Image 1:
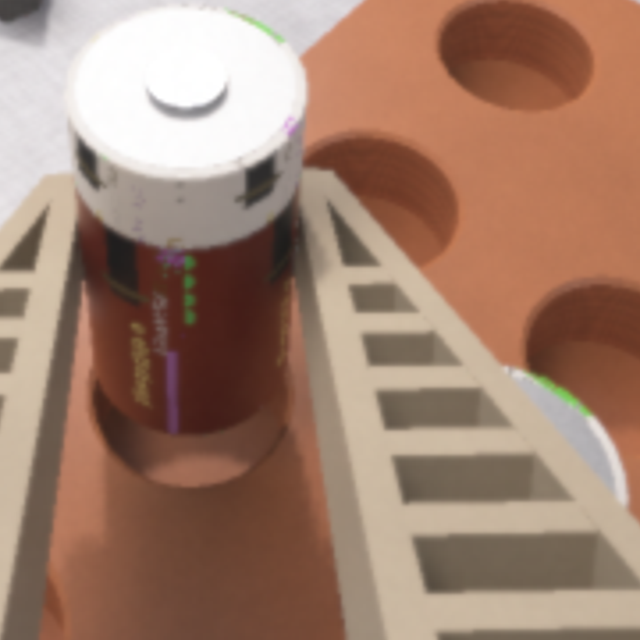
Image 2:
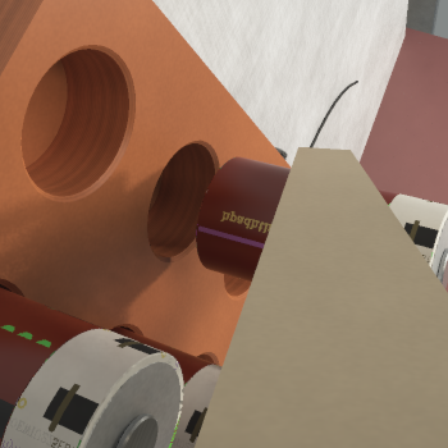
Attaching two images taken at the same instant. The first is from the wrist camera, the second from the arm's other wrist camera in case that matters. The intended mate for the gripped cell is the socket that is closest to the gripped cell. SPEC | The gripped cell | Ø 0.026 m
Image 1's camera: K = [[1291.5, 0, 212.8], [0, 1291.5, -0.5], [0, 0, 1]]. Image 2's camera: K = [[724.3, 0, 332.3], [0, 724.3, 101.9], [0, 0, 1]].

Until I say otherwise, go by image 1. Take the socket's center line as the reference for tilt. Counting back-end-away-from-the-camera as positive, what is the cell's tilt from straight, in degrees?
2 degrees
